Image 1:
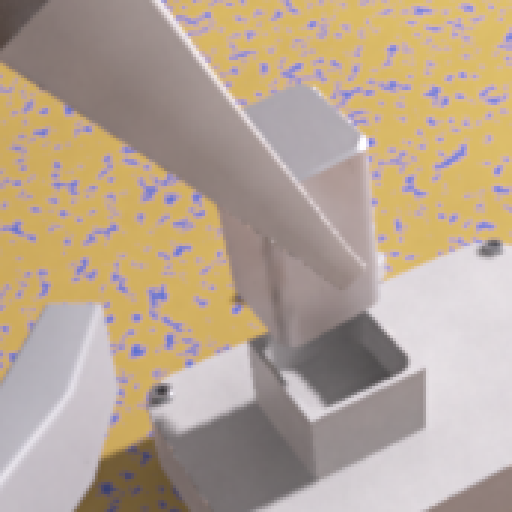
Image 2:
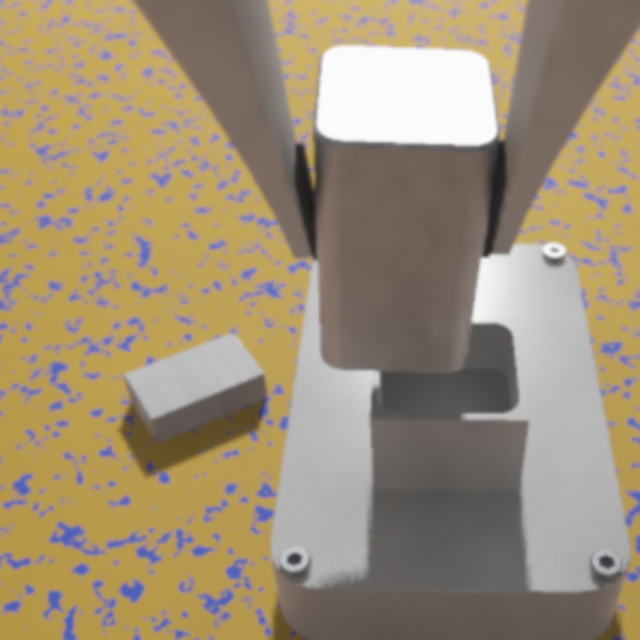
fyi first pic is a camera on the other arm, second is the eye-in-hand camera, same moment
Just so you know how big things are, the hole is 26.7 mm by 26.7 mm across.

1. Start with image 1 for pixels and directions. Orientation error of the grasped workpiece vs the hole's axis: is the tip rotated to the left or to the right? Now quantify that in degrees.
2.4 deg right
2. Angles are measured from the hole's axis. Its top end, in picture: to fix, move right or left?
right
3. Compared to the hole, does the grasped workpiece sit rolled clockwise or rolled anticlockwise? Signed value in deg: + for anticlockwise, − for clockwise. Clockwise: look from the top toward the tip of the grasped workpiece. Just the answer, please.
1.7
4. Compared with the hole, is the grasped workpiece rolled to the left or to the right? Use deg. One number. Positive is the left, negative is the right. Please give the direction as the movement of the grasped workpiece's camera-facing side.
-1.7
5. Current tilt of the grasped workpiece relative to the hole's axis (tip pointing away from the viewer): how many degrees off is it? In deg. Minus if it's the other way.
5.0
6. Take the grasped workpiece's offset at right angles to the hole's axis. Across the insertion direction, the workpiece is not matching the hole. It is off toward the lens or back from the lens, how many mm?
Back from the lens, 9.0 mm.
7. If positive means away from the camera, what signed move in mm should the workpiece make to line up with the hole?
-9.0 mm
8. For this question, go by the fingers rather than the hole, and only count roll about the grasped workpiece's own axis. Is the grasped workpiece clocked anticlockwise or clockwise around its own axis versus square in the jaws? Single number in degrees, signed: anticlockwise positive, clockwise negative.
-0.1
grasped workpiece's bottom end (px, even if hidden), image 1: (306, 292)
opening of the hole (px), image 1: (335, 354)
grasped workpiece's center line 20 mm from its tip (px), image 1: (297, 228)
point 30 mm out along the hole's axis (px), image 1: (327, 252)
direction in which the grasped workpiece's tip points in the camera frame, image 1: [0.05, 0.72, 0.69]
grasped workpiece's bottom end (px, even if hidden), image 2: (394, 322)
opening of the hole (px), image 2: (448, 365)
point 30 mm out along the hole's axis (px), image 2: (452, 235)
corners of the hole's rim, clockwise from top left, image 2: (382, 321), (512, 322), (521, 414), (377, 413)
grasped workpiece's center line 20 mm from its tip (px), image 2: (398, 236)
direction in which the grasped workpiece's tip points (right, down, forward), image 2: [-0.05, 0.63, 0.77]
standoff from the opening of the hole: 0.0112 m
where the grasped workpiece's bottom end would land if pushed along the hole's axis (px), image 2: (395, 367)
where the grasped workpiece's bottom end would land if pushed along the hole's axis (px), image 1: (310, 328)
